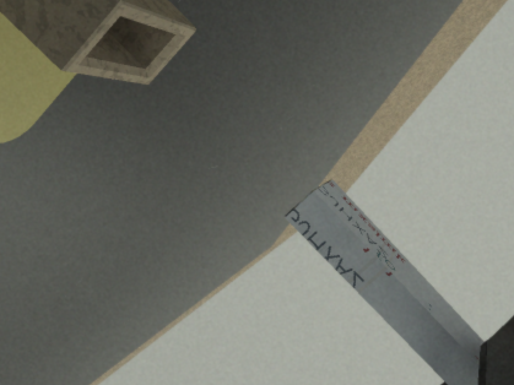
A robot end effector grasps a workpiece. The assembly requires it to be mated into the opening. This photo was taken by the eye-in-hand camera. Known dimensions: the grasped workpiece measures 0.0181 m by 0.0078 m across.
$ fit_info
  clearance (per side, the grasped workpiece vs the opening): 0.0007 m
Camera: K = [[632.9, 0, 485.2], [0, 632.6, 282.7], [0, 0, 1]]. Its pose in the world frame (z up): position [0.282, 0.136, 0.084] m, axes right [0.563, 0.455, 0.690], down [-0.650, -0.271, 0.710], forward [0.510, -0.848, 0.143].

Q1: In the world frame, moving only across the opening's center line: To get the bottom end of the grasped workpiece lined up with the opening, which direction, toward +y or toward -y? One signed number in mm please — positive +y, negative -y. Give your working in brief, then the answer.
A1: Move toward the bottom of the picture ≈ 3.2 mm, along [-0.91, -0.42, 0.00]
Move further from the camera ≈ -9.7 mm, along [0.42, -0.91, 0.00]
y: 3.2 × -0.42 + -9.7 × -0.91 = 7.5 mm
=> 7.5
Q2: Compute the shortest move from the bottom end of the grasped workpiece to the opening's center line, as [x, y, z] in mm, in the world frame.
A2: [-7.0, 7.5, 0.0]
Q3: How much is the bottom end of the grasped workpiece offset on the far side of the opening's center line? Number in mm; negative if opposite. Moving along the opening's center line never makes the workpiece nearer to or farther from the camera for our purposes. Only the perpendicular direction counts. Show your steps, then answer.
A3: Tip at [309, 196], opening at [137, 49]
Gap along the axis ≈ 38.0 mm
Pushed straight in, it lands at [167, 54]
Its miss has a component of 24.5 px further from the camera
Scale that way ≈ 2.53 px/mm
Offset = 24.5 / 2.53 = 9.7 mm
=> 9.7
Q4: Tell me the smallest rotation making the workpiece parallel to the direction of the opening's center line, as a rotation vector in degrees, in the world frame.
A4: [-5, -1, 0]
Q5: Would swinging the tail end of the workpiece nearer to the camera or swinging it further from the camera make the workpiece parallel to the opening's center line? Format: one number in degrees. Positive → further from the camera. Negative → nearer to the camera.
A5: -5
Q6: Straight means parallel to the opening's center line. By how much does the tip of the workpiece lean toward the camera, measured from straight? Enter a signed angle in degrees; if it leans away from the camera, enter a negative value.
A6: 5°
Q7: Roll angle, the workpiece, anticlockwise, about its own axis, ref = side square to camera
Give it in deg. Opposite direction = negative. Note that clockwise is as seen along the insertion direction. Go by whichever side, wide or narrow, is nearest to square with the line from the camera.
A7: 16
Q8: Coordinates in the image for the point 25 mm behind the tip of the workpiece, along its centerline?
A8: [393, 284]
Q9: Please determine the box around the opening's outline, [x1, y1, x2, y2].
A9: [86, 20, 180, 73]
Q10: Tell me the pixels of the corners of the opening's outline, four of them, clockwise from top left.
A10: [121, 20], [180, 38], [149, 73], [86, 61]
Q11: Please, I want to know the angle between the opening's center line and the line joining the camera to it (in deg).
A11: 65 degrees
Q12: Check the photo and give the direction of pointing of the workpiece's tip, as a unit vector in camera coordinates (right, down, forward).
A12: [-0.65, -0.72, -0.23]
